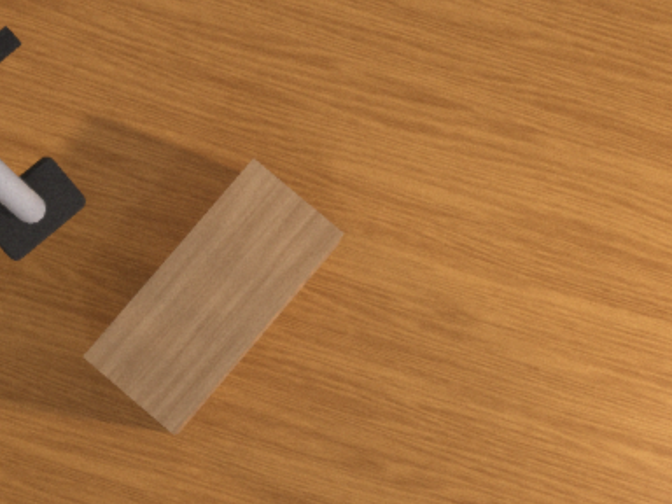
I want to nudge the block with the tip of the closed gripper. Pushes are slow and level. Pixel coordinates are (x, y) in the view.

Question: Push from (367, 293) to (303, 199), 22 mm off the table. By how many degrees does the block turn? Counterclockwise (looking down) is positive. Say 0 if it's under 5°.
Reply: 27
